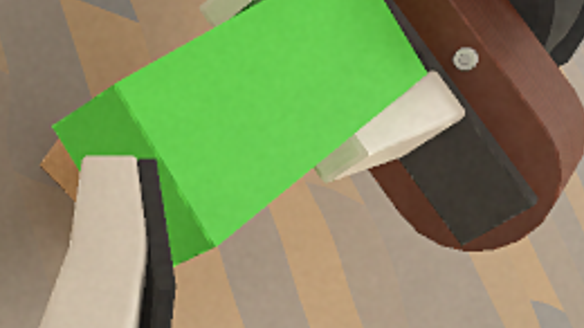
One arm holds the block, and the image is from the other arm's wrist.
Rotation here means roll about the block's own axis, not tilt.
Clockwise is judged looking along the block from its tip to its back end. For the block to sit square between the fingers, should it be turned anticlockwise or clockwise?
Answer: anticlockwise
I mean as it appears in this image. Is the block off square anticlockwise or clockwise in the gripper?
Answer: clockwise
